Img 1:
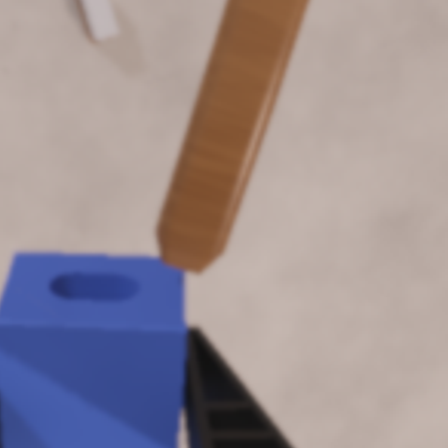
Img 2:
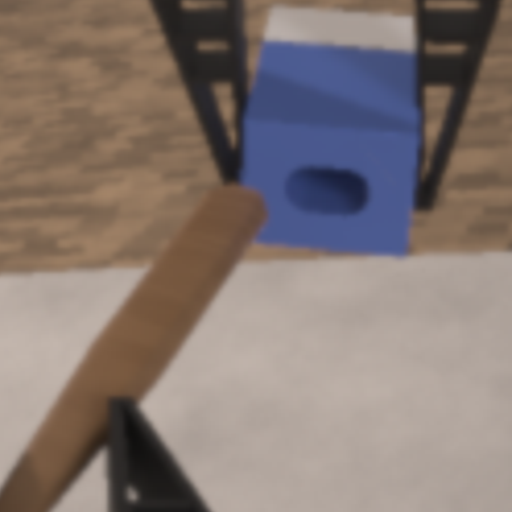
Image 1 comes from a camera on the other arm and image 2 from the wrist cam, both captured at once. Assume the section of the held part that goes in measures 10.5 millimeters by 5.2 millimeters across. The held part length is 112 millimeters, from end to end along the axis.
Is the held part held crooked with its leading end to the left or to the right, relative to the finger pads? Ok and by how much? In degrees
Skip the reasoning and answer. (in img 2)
Right, 27 degrees

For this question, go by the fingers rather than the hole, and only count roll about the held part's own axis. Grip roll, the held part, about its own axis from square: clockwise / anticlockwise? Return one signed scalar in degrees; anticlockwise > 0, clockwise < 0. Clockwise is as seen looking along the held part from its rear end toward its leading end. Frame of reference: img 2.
3

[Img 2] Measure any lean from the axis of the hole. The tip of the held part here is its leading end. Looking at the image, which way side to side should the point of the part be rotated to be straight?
Left

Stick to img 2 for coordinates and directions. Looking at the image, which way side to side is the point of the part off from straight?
Right

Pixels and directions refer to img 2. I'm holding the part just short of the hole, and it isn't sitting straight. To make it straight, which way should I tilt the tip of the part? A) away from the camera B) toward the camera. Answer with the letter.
A

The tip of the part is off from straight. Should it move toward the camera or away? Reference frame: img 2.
away

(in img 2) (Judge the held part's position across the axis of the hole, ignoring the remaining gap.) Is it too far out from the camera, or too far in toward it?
Too far out from the camera, 1 mm.

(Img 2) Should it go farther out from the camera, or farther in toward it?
Farther in toward the camera, 1 mm.

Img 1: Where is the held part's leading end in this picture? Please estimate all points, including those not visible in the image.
x=181, y=265

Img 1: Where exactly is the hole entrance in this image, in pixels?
x=94, y=286

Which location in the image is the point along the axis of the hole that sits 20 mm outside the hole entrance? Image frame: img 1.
x=94, y=157

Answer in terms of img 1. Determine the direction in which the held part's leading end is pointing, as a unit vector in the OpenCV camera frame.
[-0.26, 0.86, 0.45]

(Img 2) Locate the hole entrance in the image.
x=327, y=191

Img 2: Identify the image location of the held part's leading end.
x=244, y=195

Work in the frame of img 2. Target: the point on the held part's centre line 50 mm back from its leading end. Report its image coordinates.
x=102, y=394

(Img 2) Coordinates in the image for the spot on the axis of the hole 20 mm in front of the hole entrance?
x=320, y=254

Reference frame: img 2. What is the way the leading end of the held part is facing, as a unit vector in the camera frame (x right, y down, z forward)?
[0.49, -0.63, 0.61]

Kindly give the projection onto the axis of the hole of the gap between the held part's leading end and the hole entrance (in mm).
4 mm

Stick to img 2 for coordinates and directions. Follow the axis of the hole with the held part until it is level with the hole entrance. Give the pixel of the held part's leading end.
x=247, y=184

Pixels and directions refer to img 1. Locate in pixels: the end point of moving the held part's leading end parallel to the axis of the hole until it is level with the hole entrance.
x=180, y=289
